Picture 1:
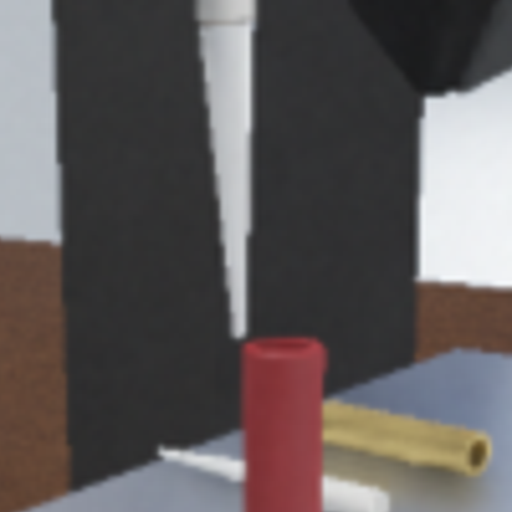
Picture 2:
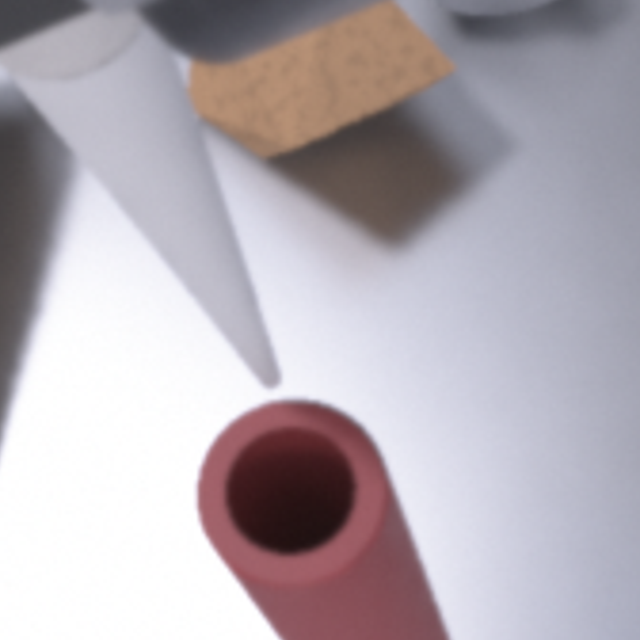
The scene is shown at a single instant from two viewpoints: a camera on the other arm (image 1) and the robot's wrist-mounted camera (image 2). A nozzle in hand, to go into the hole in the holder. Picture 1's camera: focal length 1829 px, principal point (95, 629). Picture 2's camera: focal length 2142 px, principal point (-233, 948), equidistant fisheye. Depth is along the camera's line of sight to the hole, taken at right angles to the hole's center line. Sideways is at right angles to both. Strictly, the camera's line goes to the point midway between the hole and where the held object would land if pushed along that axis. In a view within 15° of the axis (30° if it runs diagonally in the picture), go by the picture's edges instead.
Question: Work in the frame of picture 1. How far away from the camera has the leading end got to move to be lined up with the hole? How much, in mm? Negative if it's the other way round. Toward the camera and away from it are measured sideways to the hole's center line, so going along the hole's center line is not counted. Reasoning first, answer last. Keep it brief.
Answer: Picture 1: leading end at (239, 337), hole at (283, 346)
Picture 2: leading end at (270, 378), hole at (290, 490)
Let g be the gap along the axis, d the offset away from picture 1's camera, and s the offset to the right in picture 1
s ≈ -8.0 mm
In picture 1 it looks 1.7 mm out along the axis: 0.98 g + 0.21 d = 1.7
In picture 2 it looks 2.8 mm across the axis (right is positive): 1.0 d - 0.02 s = 2.8
Solving: g = 1.2 mm, d = 2.6 mm
Answer: -2.6
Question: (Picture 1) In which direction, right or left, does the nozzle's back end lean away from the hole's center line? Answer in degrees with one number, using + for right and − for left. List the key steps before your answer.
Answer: Leading end at (239, 337)
50 mm back along its center line: (227, 53)
If it were straight, that would be at (238, 52)
The difference has a component of 11.5 px left
At about 5.76 px/mm, that's 11.5 / 5.76 = 2.0 mm
Its back end leans asin(2.0 / 50) = 2° that way, so its leading end points right
Answer: -2
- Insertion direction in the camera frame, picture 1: [0.03, 0.93, 0.35]
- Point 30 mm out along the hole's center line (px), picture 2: (213, 352)
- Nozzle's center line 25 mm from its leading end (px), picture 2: (195, 239)
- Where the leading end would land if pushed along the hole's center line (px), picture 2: (273, 384)
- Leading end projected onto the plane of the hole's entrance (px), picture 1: (239, 343)
